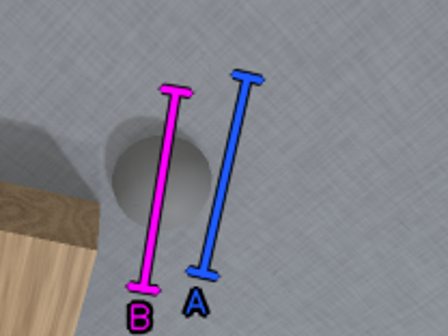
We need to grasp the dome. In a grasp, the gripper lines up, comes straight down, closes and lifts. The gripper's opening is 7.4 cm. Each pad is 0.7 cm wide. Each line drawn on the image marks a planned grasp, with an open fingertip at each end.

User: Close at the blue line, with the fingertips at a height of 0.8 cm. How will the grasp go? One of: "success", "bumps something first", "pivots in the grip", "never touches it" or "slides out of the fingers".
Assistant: never touches it
